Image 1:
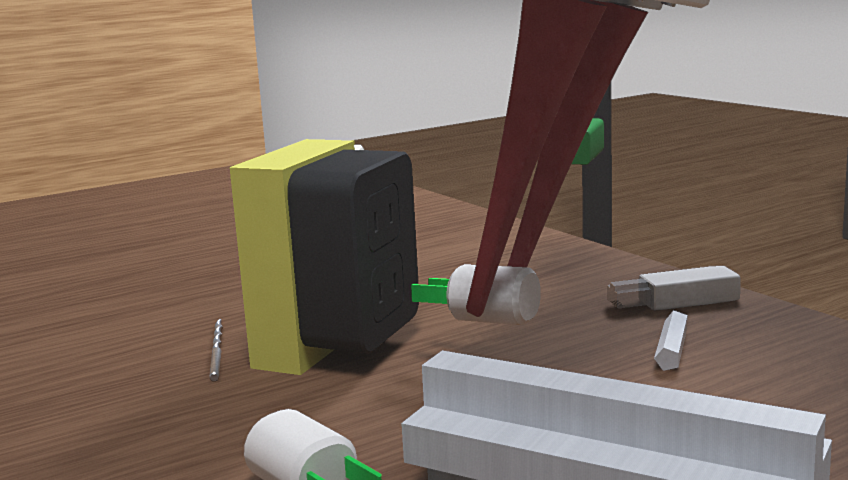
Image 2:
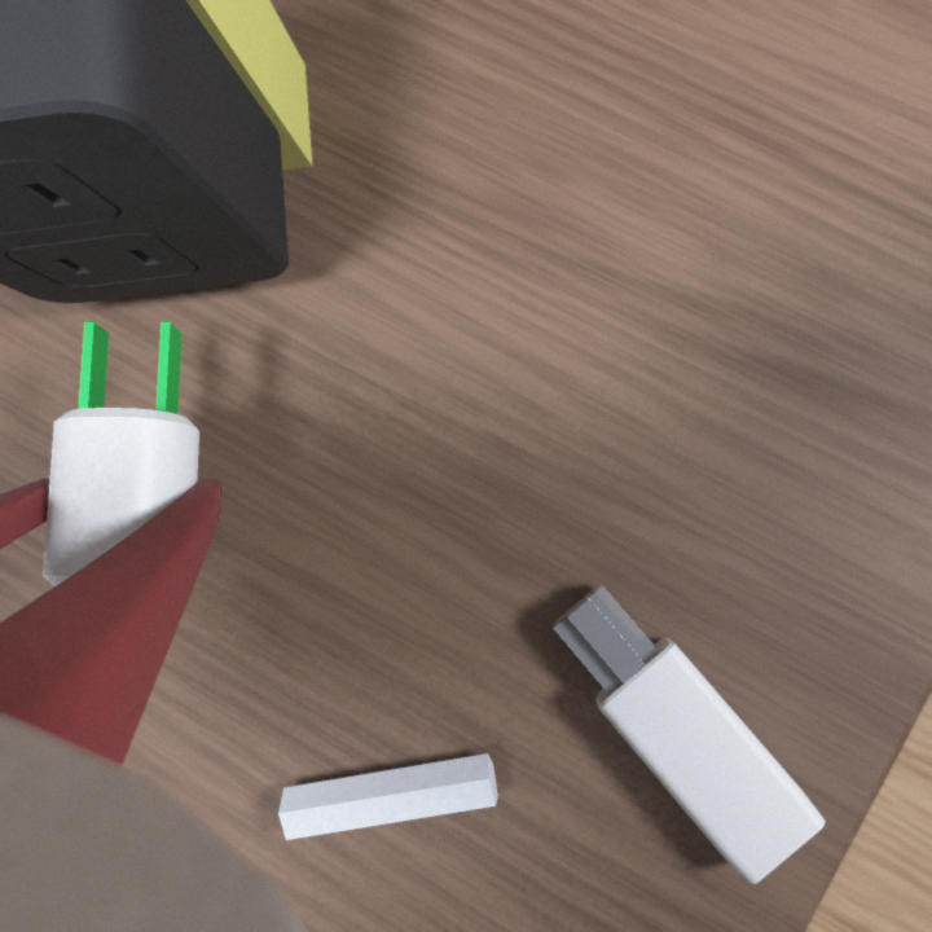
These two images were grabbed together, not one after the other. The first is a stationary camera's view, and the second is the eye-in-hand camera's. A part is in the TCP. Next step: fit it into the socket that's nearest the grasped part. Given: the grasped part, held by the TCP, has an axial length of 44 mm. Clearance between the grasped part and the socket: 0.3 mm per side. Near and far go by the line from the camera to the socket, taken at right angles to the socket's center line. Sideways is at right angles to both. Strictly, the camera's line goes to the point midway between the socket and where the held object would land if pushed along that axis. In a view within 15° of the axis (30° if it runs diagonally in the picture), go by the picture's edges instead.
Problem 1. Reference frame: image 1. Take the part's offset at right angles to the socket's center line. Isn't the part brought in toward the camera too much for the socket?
No
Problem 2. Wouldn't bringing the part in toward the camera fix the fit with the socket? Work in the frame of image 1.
Yes
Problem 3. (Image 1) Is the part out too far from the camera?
Yes
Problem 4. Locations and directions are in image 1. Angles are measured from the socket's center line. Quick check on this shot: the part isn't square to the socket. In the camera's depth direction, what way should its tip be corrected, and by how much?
Toward the camera, 6°
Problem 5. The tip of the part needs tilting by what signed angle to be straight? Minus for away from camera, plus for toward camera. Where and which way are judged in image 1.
+6°
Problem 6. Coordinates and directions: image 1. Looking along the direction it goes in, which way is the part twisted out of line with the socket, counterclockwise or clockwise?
It's twisted 7° clockwise out of line.
